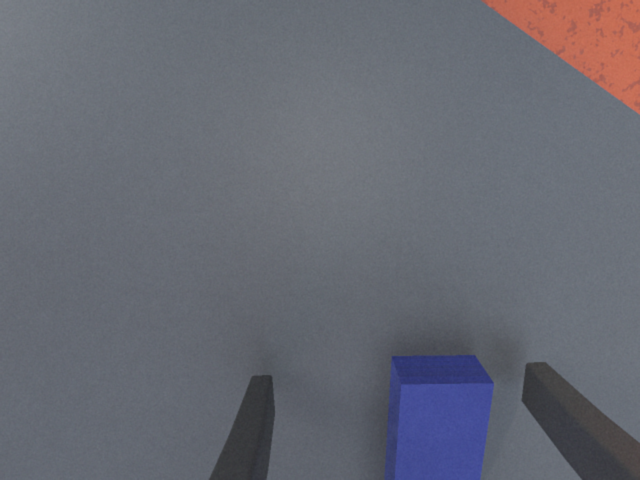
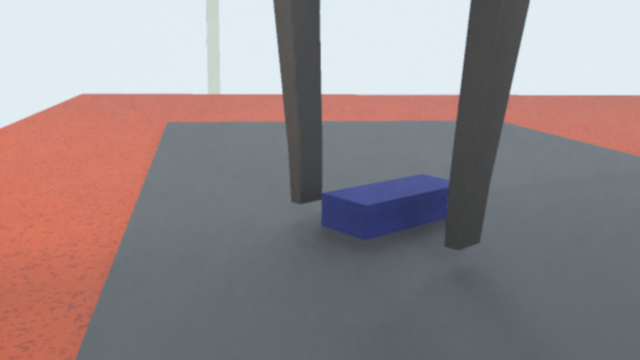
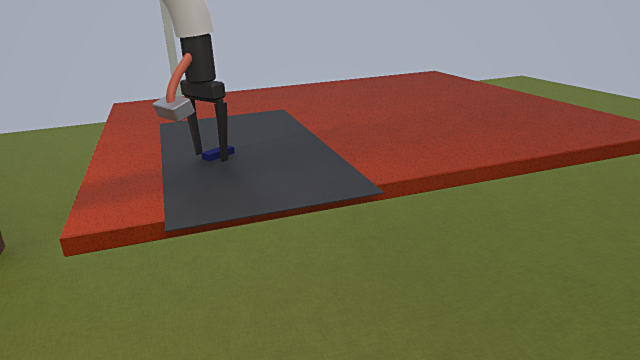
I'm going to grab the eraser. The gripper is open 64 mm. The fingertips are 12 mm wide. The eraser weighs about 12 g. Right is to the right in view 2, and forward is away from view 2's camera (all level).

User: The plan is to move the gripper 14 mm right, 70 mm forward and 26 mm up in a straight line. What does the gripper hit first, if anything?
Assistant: Nothing
